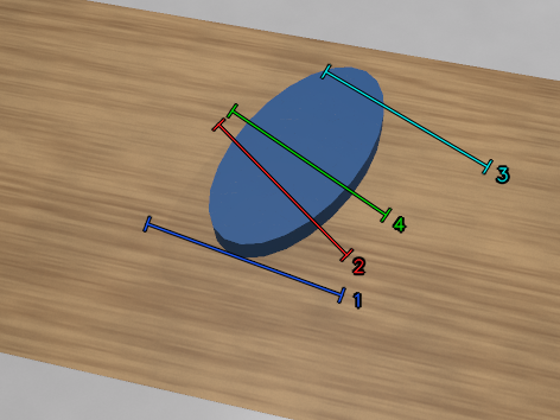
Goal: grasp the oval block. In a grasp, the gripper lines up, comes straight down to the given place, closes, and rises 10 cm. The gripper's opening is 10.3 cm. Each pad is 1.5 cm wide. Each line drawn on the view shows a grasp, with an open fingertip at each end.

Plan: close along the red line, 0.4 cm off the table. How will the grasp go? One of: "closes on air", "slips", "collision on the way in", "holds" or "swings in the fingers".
holds
